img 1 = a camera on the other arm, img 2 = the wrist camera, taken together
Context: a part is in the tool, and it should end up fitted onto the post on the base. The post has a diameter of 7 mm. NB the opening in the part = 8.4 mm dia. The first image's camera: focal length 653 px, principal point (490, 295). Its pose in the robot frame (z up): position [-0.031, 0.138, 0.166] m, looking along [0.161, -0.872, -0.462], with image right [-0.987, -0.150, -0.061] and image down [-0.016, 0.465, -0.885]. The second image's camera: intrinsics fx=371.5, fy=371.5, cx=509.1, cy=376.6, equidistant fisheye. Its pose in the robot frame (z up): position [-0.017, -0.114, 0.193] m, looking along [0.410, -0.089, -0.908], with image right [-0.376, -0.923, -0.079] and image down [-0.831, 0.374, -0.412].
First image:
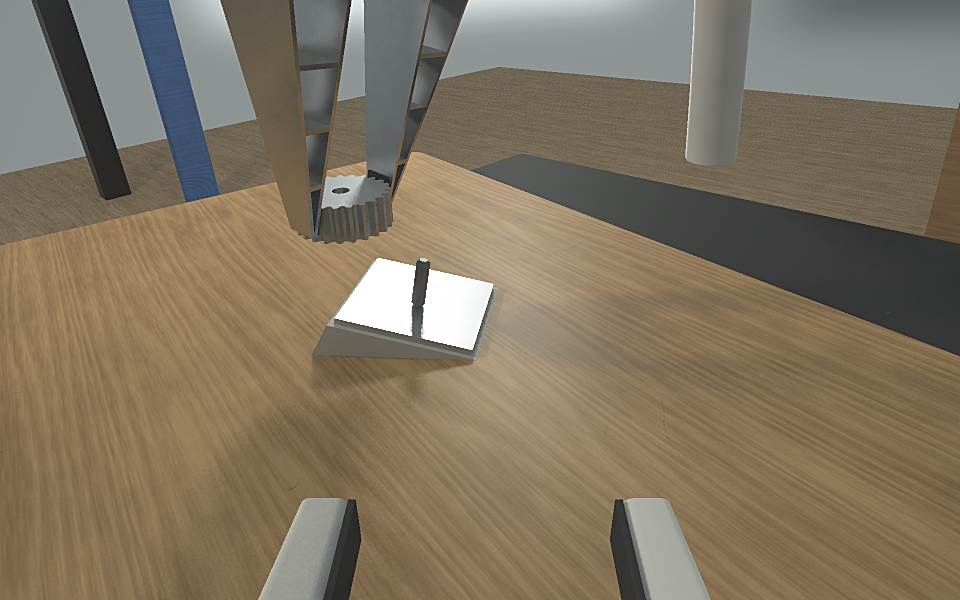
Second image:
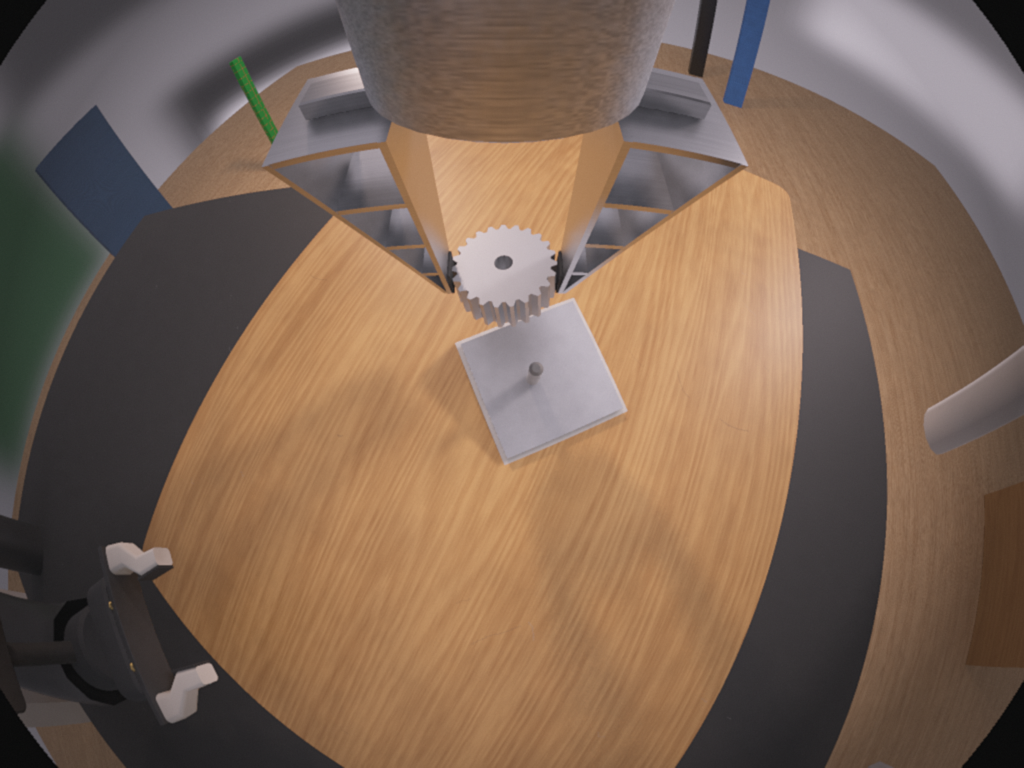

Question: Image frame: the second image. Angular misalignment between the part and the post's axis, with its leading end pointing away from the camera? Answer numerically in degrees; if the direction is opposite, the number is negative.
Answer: -8
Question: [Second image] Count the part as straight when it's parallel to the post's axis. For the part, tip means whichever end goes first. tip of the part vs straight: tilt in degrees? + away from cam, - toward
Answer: -8°
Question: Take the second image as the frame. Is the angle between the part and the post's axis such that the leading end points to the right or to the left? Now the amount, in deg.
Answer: 6 deg right
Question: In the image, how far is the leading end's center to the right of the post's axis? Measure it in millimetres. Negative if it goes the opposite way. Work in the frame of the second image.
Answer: -18.5
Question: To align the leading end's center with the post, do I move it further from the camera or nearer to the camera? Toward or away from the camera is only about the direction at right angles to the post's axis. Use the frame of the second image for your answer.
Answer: nearer
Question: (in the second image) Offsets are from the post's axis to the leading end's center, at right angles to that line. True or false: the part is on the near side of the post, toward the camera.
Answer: False
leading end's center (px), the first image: (345, 224)
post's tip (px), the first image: (423, 259)
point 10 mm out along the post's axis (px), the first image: (426, 241)
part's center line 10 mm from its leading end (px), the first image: (342, 204)
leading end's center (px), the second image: (506, 284)
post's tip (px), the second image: (536, 368)
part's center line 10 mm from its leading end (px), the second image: (504, 272)
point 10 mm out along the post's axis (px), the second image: (538, 362)
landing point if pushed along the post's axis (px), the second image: (506, 292)
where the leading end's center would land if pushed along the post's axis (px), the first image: (344, 240)
